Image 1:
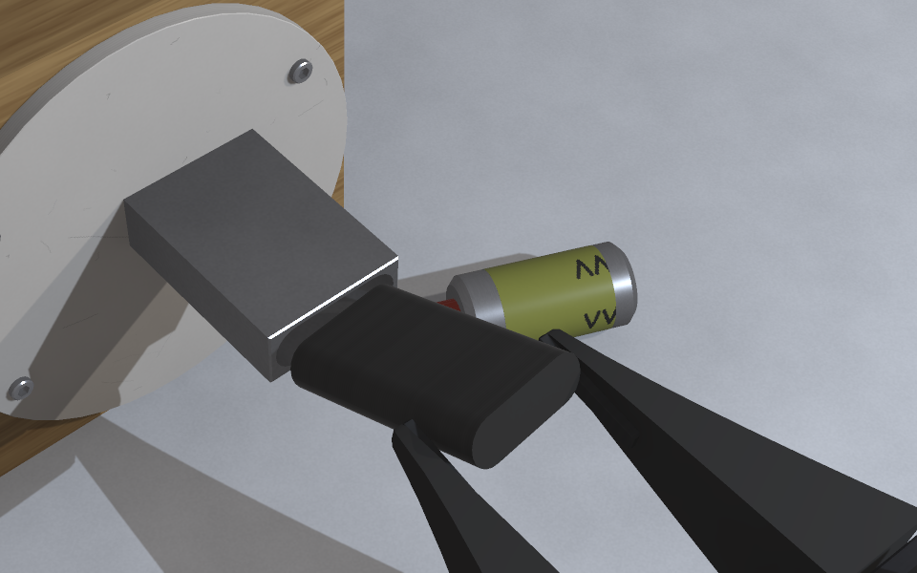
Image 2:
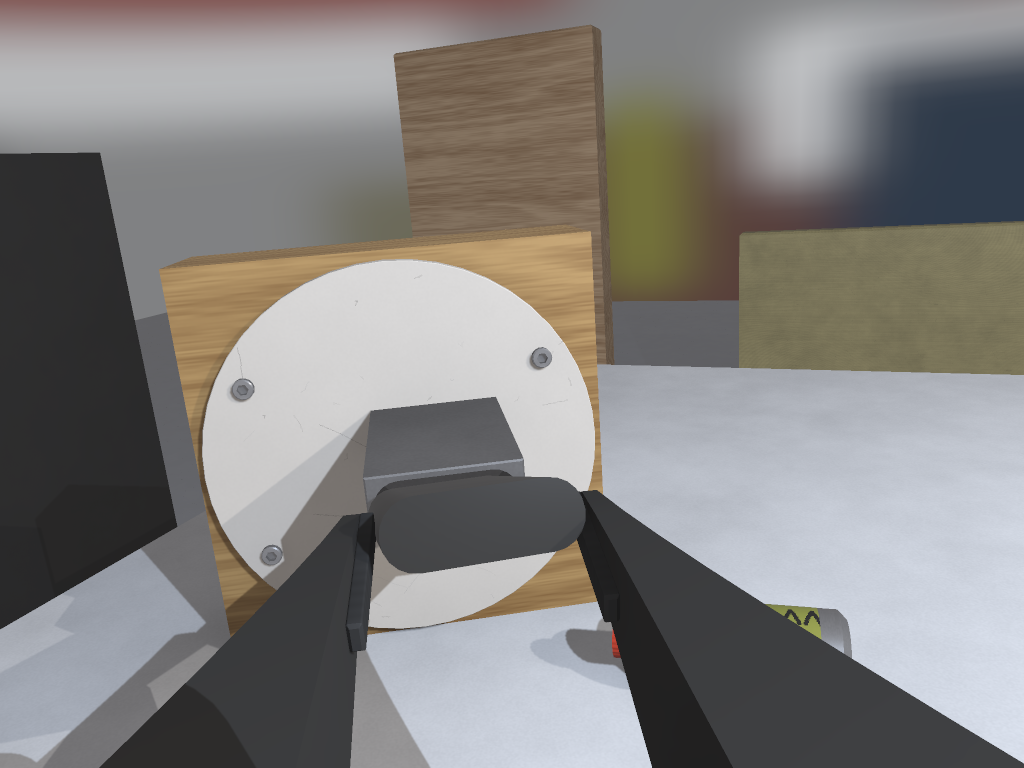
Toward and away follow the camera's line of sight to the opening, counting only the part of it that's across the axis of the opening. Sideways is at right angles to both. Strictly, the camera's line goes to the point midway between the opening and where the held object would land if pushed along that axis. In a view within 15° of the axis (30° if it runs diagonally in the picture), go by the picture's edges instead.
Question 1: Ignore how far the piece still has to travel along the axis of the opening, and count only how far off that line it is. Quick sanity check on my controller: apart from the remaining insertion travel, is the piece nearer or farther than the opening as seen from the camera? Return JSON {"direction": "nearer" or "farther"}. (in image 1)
{"direction": "nearer"}

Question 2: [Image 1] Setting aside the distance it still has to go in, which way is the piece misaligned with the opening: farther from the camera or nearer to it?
Nearer

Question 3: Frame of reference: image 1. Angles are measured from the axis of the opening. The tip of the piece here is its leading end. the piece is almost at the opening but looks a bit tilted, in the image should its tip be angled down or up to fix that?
its tip should be angled up.

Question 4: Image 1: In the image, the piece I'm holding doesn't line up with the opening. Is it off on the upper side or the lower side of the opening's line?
lower

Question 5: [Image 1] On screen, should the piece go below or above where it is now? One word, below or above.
above

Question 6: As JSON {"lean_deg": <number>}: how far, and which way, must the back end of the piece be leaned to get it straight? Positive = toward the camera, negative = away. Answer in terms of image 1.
{"lean_deg": -16}
